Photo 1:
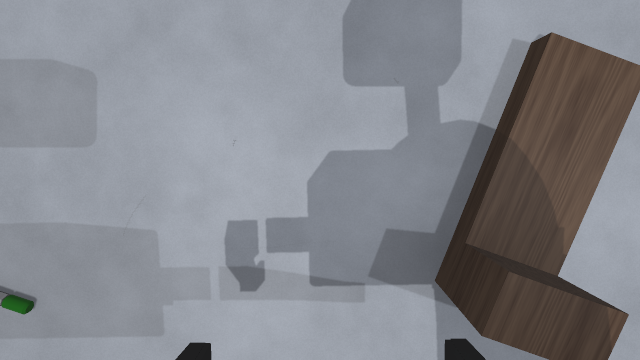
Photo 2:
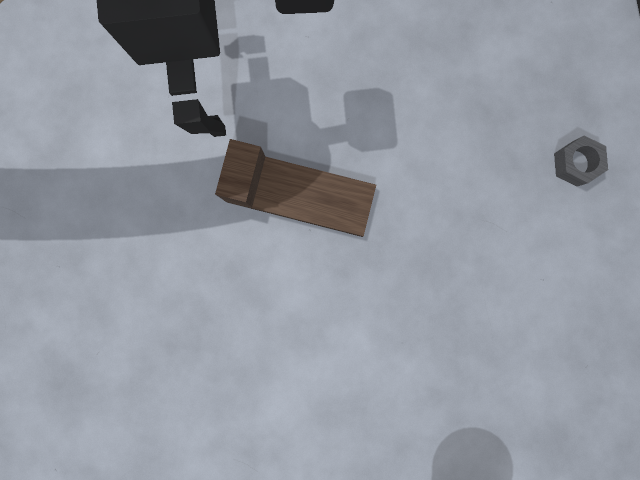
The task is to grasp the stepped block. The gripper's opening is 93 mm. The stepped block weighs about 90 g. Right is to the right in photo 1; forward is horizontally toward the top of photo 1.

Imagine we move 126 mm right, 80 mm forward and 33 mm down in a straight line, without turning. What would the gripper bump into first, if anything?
The stepped block
